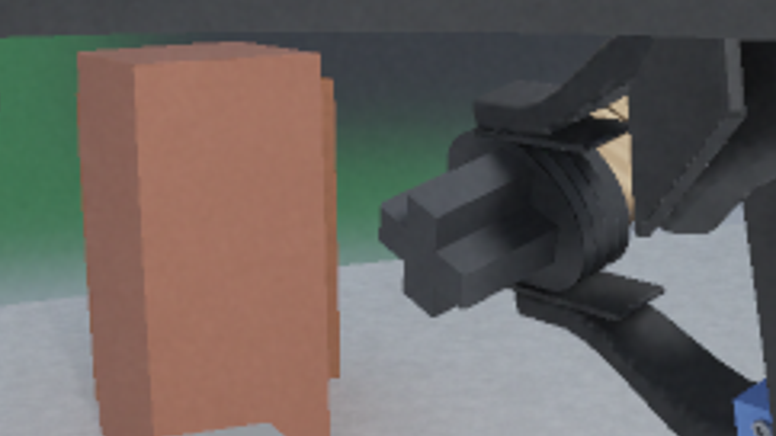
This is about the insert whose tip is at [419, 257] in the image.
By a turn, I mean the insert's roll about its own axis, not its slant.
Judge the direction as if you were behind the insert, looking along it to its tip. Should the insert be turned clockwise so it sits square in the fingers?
yes
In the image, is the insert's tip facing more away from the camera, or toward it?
toward
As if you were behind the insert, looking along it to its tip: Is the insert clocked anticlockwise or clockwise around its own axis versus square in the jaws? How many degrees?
24.5° anticlockwise
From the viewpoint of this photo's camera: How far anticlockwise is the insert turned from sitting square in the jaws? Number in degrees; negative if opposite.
-24.5
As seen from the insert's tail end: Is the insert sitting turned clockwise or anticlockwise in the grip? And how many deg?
24.5° anticlockwise
